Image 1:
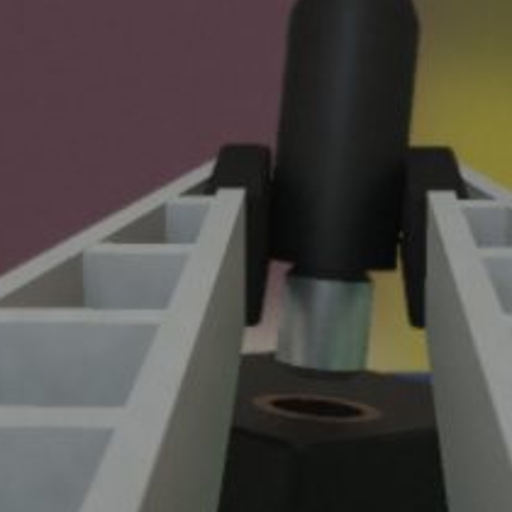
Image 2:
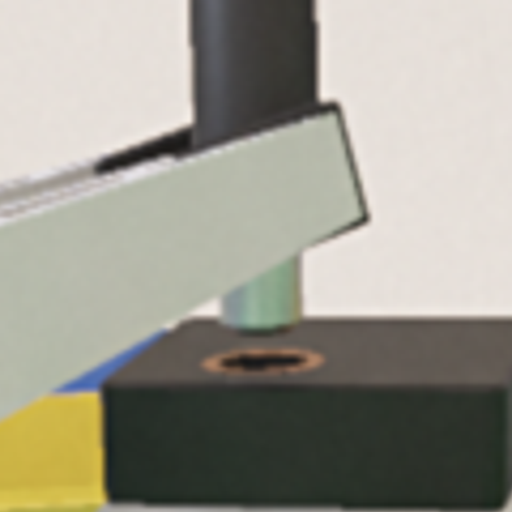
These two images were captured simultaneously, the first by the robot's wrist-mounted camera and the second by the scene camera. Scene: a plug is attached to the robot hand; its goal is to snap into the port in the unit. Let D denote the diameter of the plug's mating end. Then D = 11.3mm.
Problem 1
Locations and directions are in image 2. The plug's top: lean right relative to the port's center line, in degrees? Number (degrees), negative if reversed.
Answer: 0
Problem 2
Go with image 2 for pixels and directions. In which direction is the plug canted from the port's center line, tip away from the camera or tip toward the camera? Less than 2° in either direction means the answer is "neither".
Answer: neither
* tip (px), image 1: (319,375)
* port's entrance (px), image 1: (317,407)
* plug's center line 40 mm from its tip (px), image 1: (351,55)
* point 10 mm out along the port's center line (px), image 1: (325,327)
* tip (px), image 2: (261,331)
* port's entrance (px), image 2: (263,361)
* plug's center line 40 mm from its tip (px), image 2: (252,12)
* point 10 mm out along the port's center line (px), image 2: (261,285)
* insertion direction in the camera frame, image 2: [0.05, 0.93, 0.37]
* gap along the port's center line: 4 mm
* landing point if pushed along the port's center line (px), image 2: (262,361)
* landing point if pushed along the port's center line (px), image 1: (316,407)
